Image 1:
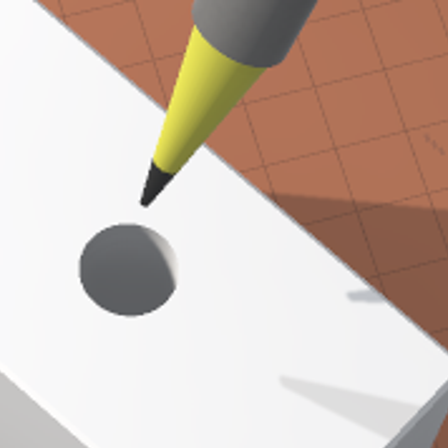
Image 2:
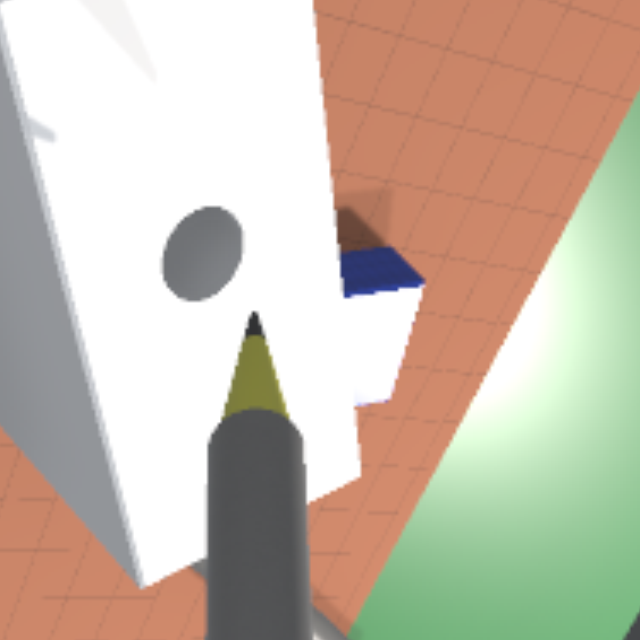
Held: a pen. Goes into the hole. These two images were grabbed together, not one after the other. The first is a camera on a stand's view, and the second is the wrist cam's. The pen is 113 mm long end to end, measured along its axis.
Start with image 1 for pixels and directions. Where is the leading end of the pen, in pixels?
(144, 203)
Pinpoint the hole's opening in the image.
(129, 269)
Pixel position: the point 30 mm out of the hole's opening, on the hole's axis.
(137, 133)
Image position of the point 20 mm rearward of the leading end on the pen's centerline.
(228, 51)
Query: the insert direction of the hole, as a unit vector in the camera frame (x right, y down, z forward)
[-0.11, 0.22, 0.97]
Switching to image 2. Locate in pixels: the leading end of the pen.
(254, 315)
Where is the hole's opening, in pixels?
(203, 254)
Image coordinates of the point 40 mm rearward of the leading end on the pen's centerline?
(257, 569)
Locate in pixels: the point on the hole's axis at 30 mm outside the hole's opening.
(349, 385)
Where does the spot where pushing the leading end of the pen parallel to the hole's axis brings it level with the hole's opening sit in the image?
(191, 258)
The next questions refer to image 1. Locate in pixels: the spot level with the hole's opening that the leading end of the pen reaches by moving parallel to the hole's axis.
(140, 261)
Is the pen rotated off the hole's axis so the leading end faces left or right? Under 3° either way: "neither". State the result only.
left
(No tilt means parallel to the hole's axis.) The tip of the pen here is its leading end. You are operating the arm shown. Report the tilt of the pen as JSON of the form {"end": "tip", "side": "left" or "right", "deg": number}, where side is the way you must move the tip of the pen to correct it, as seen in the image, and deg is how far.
{"end": "tip", "side": "right", "deg": 19}
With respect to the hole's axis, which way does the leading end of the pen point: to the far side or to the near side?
near side
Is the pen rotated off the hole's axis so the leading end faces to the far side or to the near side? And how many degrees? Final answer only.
near side, 23°
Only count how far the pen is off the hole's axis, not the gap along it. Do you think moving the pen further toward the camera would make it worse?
No
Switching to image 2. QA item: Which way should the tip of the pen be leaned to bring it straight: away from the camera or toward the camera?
The tip should be leaned 19° toward the camera.
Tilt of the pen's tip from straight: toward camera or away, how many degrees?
Away, 19°
